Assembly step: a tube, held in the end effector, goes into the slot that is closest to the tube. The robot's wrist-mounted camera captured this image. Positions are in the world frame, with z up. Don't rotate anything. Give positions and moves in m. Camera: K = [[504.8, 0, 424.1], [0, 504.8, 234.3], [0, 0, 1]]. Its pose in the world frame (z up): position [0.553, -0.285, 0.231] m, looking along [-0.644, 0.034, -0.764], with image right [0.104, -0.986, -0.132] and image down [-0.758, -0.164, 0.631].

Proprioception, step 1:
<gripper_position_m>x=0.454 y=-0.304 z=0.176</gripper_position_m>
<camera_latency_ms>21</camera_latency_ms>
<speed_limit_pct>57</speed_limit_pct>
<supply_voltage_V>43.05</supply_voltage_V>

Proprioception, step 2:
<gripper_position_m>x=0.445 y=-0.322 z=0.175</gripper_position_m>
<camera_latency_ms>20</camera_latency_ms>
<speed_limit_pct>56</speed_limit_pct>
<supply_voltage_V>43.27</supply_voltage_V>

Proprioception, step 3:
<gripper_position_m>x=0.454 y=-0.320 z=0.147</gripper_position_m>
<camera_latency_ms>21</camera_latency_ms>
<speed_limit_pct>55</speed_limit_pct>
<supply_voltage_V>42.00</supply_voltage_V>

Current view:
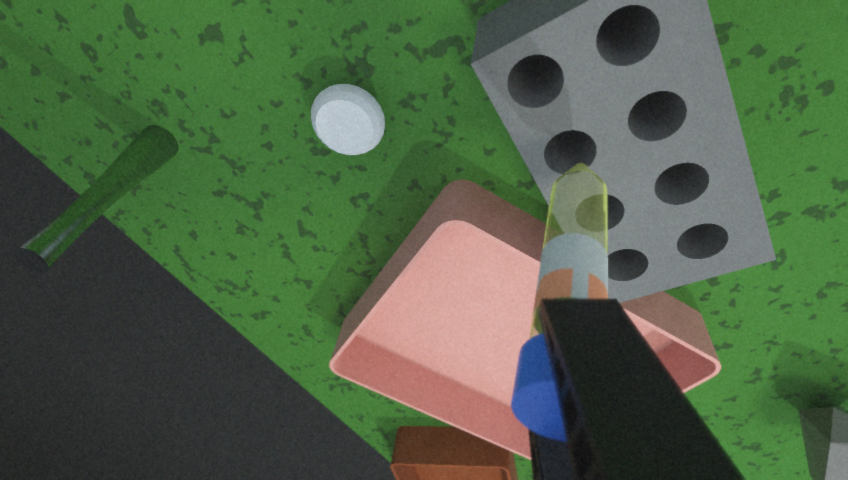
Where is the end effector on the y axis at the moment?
-0.320 m

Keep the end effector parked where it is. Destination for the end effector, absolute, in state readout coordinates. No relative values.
x=0.454 y=-0.320 z=0.147
